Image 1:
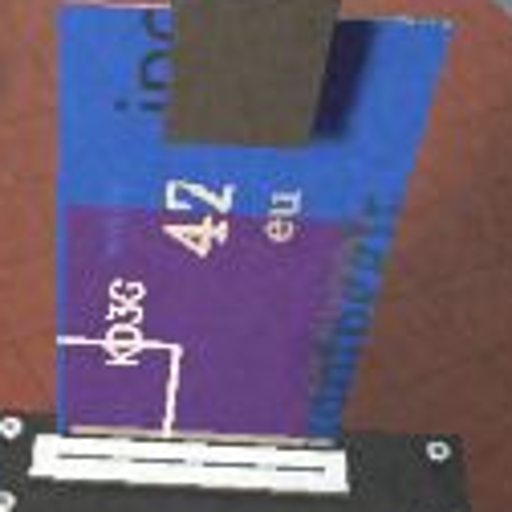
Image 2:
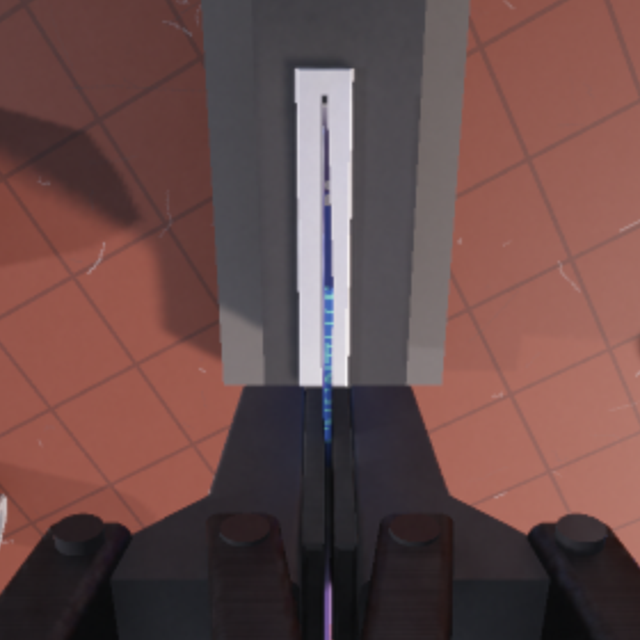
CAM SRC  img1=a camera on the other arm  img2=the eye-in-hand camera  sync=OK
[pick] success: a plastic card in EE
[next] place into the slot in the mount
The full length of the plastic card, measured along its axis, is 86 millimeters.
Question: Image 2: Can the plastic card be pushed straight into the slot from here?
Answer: Yes. It's lined up and straight, so slide it straight in.
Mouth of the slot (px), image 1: [190, 462]
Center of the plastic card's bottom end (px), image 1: [194, 438]
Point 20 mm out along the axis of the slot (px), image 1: [200, 391]
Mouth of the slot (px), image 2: [324, 241]
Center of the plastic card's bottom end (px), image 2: [324, 253]
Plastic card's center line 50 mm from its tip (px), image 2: [326, 371]
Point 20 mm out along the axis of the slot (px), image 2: [324, 278]
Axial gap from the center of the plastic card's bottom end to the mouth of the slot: 7.2 mm
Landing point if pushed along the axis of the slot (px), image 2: [324, 241]
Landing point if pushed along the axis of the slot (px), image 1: [190, 463]
